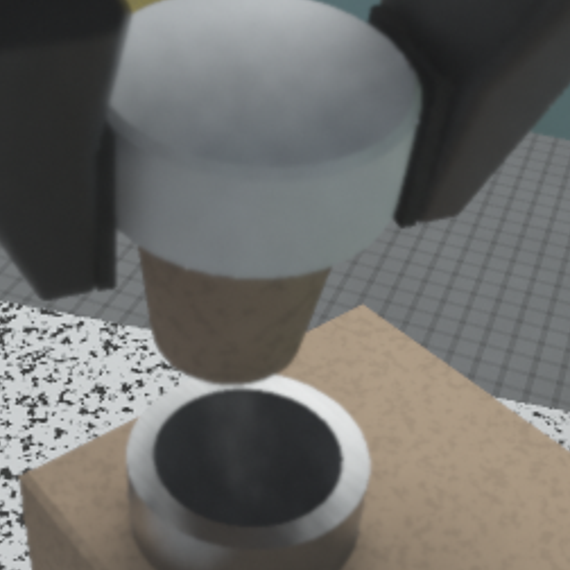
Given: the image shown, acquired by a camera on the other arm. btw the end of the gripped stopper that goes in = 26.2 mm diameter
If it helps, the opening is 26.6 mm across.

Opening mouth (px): (247, 452)
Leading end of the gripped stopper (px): (226, 328)
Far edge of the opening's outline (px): (250, 388)
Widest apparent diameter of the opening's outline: 190 px
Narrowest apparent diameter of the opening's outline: 138 px
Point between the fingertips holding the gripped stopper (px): (238, 215)
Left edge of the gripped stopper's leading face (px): (151, 321)
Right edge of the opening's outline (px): (343, 458)
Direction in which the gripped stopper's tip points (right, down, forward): [-0.05, 0.69, 0.72]
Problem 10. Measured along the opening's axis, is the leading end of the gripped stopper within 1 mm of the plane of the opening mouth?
No
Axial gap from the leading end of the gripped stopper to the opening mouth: 1.4 cm
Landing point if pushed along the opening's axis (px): (223, 402)
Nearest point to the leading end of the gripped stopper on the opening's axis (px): (253, 377)
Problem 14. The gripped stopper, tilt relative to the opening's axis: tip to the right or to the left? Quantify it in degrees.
2.7° left
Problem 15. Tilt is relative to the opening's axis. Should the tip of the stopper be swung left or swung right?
It should be swung right.
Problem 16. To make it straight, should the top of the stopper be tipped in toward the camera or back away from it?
It should be tipped 7.1 degrees back away from the camera.
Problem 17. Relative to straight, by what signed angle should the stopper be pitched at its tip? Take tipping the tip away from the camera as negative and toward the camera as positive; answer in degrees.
+7.1°
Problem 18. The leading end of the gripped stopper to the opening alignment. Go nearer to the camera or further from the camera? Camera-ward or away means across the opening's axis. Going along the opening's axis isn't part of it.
Nearer
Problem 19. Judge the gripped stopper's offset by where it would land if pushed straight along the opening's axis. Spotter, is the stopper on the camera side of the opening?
No
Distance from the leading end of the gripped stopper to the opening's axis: 1.1 cm
